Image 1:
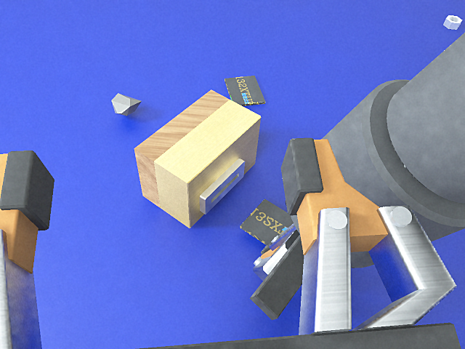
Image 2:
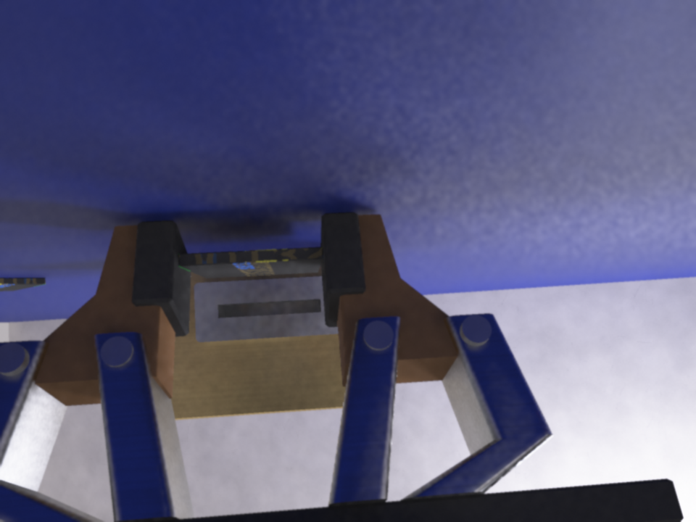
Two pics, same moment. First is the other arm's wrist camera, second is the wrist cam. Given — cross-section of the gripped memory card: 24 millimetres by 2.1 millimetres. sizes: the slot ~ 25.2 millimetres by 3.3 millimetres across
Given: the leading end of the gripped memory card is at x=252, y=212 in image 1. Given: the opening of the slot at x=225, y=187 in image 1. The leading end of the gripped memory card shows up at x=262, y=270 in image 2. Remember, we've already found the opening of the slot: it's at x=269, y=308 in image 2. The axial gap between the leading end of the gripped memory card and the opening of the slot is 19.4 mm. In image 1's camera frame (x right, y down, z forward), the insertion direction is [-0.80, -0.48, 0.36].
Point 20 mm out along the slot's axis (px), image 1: x=254, y=205
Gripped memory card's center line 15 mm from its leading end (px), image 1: x=274, y=226
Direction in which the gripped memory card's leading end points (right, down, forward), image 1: [-0.80, -0.48, 0.36]
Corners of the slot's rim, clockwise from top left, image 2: x=217, y=304, x=320, y=298, x=321, y=312, x=218, y=318
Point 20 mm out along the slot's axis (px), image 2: x=265, y=307
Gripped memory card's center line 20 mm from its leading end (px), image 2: x=256, y=262
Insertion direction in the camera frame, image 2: [-0.08, 0.09, 0.99]
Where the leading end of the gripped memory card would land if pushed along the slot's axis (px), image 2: x=266, y=276
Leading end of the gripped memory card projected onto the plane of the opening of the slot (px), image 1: x=225, y=195
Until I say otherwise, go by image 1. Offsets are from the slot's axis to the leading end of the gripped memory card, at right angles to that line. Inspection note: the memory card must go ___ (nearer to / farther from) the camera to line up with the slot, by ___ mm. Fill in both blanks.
Nearer to, 6.9 mm
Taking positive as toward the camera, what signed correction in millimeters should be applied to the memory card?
+6.9 mm
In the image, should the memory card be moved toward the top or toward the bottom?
Top
